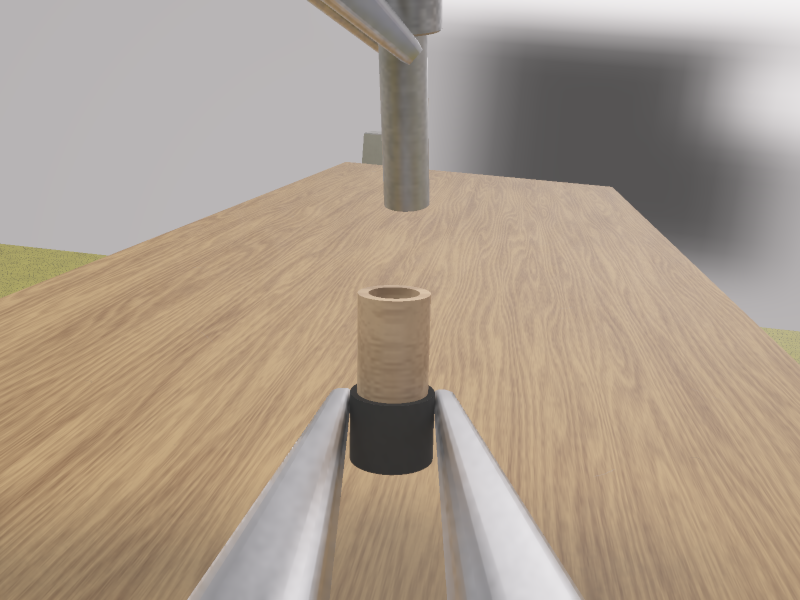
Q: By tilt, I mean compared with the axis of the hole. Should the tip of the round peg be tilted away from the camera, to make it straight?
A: No

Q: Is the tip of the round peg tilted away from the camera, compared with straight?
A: Yes

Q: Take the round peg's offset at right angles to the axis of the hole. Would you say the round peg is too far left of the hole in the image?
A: No

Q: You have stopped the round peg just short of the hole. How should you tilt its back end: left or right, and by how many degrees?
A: Right, 3°

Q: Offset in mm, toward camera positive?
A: -21 mm

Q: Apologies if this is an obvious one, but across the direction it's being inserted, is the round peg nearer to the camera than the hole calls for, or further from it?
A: further
